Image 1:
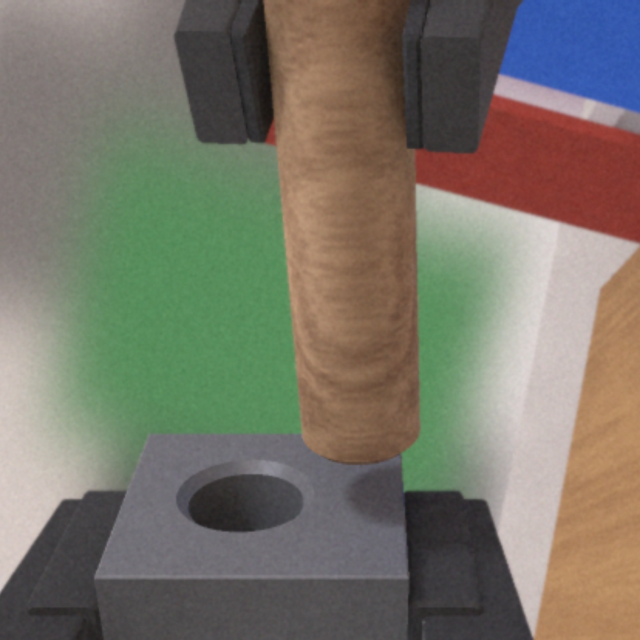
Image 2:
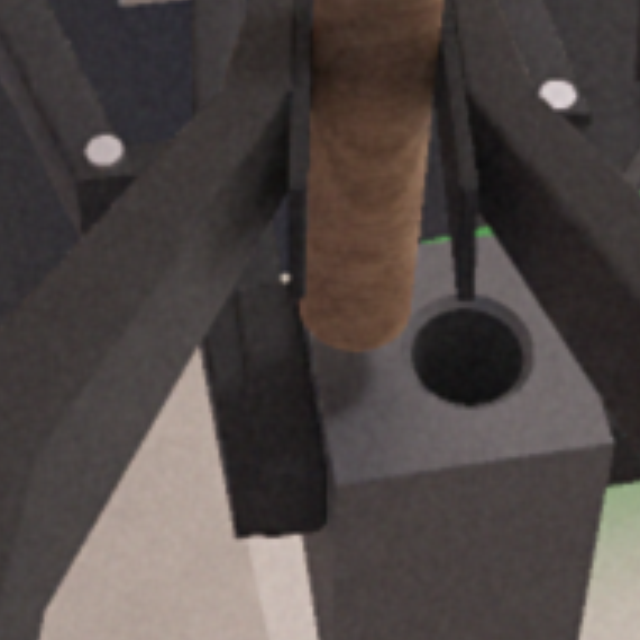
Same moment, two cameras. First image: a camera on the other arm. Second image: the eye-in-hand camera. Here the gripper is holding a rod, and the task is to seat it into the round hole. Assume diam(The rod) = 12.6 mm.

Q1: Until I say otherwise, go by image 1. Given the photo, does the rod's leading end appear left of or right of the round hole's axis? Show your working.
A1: Leading end at (361, 438), round hole at (245, 494)
Gap along the axis ≈ 8.0 mm
Pushed straight in, it lands at (361, 502)
Its miss has a component of 115.8 px right
Scale that way ≈ 8.98 px/mm
Offset = 115.8 / 8.98 = 12.9 mm
Final answer: right
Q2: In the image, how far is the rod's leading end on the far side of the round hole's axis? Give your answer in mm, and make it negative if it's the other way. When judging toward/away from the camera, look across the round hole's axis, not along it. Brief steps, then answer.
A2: Image 1: leading end at (361, 438), round hole at (245, 494)
Image 2: leading end at (354, 310), round hole at (467, 349)
Let g be the gap along the axis, d the offset away from image 1's camera, and s the offset to the right in image 1
s ≈ 12.9 mm
In image 1 it looks 5.0 mm out along the axis: 0.85 g + 0.52 d - 0.03 s = 5.0
In image 2 it looks 2.9 mm out along the axis: 0.57 g - 0.77 d - 0.29 s = 2.9
Solving: g = 8.0 mm, d = -2.7 mm
Final answer: -2.7
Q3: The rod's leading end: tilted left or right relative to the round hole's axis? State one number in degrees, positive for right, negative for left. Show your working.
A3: Leading end at (361, 438)
30 mm back along its center line: (346, 157)
If it were straight, that would be at (360, 153)
The difference has a component of 15.1 px left
At about 10.85 px/mm, that's 15.1 / 10.85 = 1.4 mm
Its tail end leans asin(1.4 / 30) = 3° that way, so its leading end points right
Final answer: 3
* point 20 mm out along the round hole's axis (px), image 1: (234, 327)
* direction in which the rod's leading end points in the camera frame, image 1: [0.04, 0.84, 0.53]
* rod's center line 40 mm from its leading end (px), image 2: (374, 53)
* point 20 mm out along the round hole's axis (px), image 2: (477, 241)
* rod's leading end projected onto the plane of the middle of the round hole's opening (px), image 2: (353, 352)
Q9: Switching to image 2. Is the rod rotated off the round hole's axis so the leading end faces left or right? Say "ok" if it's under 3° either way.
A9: ok
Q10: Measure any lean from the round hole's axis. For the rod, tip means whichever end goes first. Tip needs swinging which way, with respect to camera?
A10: Away from the camera.
